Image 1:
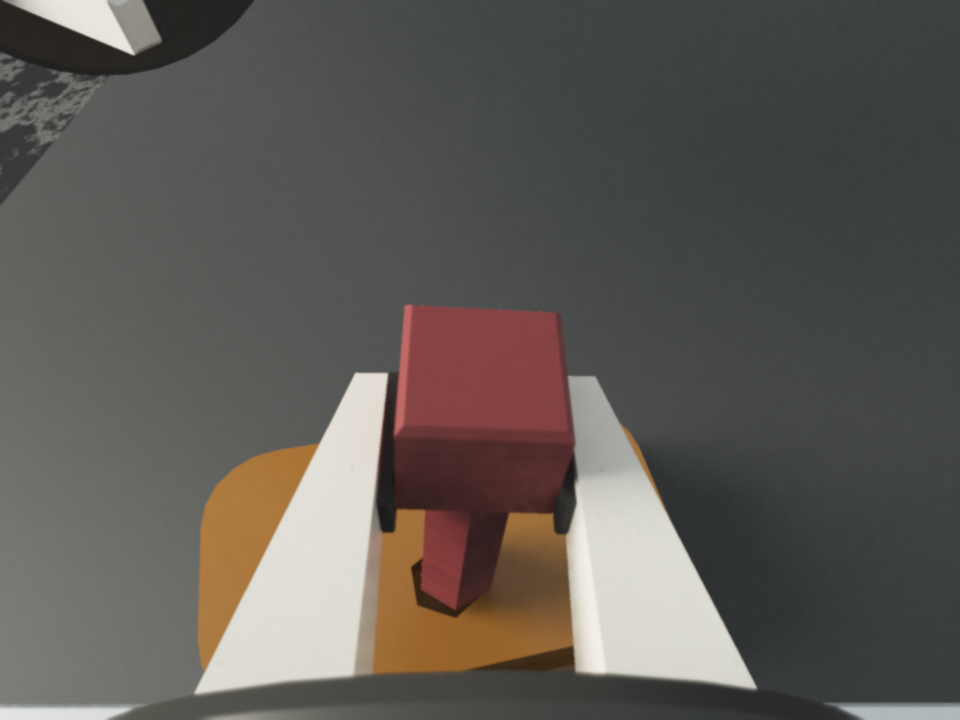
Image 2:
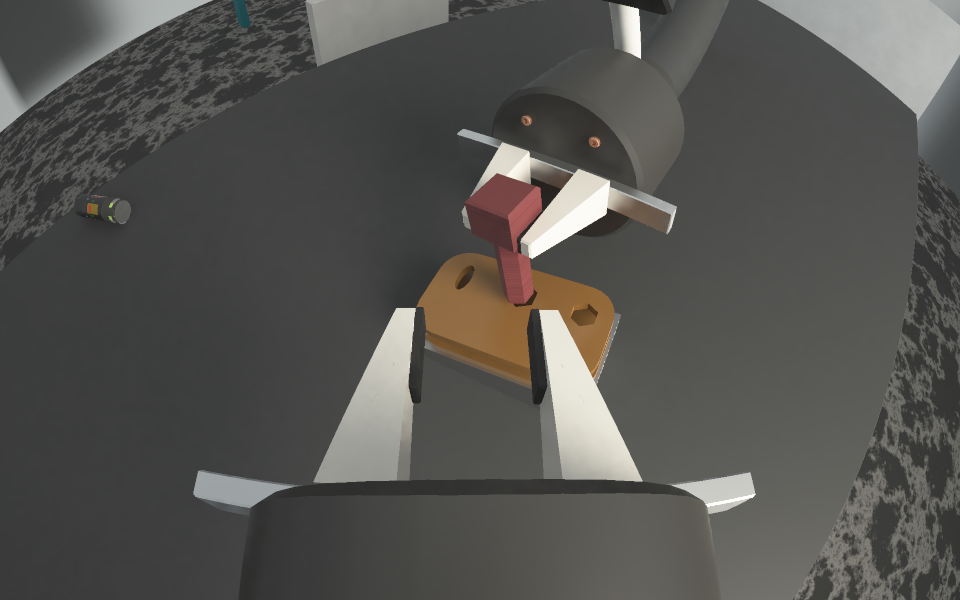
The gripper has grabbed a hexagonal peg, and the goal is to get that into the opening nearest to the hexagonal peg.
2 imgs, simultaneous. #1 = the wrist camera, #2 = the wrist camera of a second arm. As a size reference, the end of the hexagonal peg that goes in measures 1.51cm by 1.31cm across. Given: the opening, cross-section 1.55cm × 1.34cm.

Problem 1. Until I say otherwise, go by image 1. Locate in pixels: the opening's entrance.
(448, 579)
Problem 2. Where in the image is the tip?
(456, 570)
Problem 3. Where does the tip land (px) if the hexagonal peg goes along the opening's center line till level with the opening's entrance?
(455, 574)
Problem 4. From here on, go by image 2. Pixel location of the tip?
(518, 292)
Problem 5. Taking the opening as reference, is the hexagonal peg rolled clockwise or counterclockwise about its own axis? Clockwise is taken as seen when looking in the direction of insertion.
Clockwise
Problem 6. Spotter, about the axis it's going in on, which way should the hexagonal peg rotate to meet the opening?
Counterclockwise
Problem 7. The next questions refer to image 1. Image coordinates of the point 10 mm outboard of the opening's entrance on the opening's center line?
(448, 557)
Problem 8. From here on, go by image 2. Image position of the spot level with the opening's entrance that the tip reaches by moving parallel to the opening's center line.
(518, 294)
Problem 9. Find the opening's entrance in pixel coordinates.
(522, 295)
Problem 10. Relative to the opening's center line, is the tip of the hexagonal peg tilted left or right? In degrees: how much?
3° right
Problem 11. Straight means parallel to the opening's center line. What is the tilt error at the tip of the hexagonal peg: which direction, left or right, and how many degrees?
Right, 3°
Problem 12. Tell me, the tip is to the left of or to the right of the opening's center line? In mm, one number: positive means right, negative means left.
-1.7
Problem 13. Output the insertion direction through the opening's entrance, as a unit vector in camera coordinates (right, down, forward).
[0.12, 0.58, 0.80]
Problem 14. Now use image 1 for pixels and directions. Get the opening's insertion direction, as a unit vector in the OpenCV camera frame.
[-0.03, 0.64, 0.77]
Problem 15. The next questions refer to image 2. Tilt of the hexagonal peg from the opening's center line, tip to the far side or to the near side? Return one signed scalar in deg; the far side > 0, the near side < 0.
-1
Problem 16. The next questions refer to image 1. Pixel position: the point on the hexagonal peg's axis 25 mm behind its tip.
(464, 508)
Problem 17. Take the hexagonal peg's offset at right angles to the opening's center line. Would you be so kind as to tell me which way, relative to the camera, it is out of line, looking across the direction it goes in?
Away from the camera
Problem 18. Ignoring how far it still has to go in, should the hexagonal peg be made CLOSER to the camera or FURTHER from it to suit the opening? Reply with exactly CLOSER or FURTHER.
CLOSER
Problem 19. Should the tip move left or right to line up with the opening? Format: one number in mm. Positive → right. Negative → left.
-1.5
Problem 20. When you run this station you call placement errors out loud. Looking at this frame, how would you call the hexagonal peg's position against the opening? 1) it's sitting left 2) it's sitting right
2
